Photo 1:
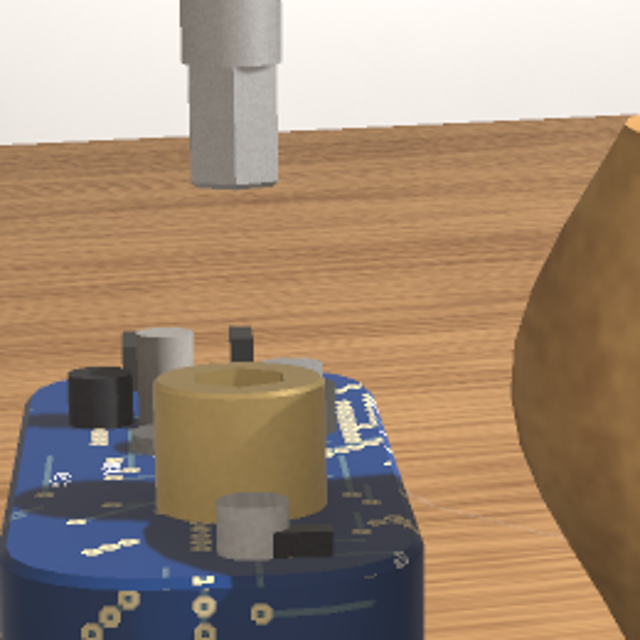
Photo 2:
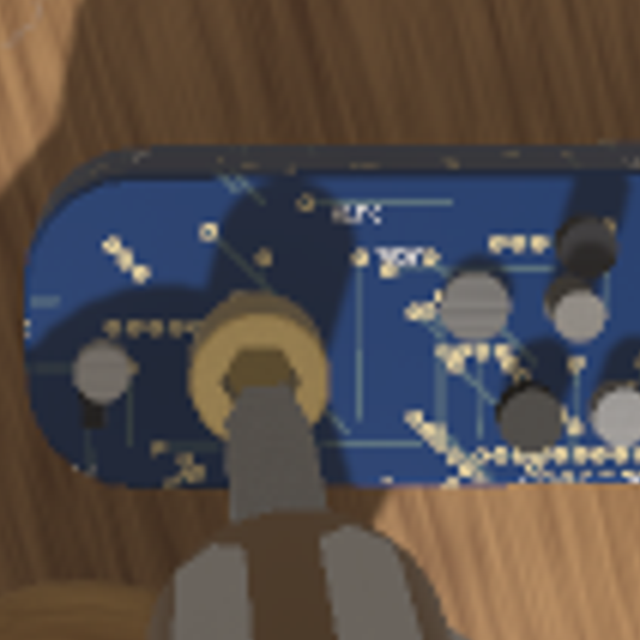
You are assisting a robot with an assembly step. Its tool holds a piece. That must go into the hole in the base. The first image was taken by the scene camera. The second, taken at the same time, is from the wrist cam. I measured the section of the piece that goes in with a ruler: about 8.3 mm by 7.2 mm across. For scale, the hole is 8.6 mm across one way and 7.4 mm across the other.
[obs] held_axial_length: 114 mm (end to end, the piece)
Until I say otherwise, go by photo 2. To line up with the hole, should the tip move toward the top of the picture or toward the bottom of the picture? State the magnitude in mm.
0.0 mm
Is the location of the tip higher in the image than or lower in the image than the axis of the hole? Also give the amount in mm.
0.0 mm
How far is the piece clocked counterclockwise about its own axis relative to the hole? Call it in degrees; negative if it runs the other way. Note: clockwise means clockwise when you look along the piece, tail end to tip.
0
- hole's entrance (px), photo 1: (238, 377)
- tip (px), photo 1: (234, 184)
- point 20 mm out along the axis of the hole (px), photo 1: (233, 138)
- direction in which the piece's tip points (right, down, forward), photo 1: [0.01, 0.96, 0.28]
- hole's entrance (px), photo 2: (260, 382)
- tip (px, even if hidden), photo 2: (266, 419)
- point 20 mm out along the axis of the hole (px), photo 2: (266, 428)
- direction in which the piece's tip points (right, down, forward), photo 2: [-0.06, -0.28, 0.96]
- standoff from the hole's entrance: 16.2 mm
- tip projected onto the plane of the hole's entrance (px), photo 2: (261, 382)
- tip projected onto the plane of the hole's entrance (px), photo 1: (239, 377)
